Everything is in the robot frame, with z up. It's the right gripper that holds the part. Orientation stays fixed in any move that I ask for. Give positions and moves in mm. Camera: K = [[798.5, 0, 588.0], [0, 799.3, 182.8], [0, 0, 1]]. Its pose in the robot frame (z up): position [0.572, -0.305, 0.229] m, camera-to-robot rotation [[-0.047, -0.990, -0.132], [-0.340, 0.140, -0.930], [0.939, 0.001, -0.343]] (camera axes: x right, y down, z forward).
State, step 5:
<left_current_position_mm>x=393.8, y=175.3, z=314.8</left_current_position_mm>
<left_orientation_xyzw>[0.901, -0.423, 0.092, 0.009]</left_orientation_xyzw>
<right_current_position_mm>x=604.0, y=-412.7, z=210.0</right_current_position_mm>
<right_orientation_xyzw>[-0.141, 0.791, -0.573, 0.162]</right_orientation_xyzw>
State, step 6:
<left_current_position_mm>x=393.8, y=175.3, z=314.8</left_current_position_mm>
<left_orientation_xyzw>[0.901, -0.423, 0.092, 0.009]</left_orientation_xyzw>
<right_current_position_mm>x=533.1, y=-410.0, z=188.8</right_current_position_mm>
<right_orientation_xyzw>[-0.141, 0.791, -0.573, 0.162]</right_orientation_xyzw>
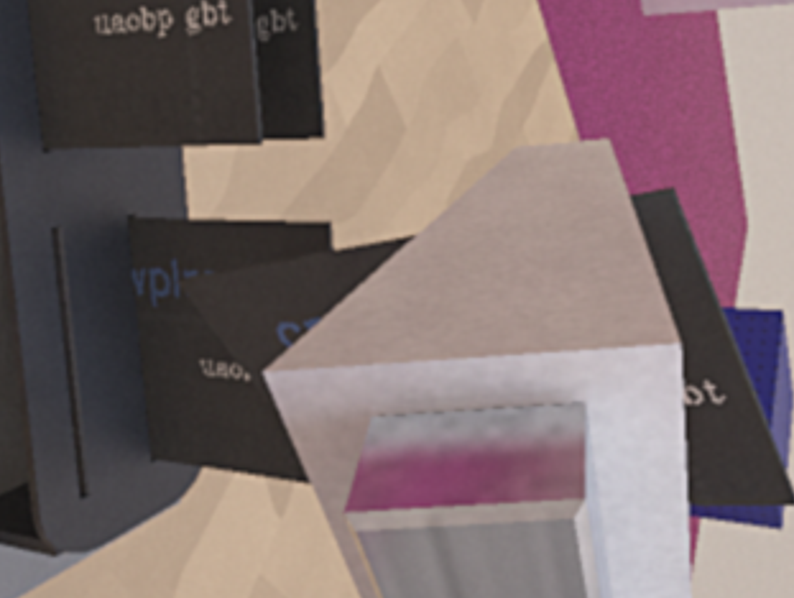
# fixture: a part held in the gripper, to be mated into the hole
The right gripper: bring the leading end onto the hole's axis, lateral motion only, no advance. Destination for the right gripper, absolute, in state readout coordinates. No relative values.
x=534.7, y=-411.9, z=188.8
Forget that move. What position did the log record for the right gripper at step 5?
x=604.0, y=-412.7, z=210.0
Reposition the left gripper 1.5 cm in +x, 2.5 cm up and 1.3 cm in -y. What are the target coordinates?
x=408.8, y=162.3, z=339.8
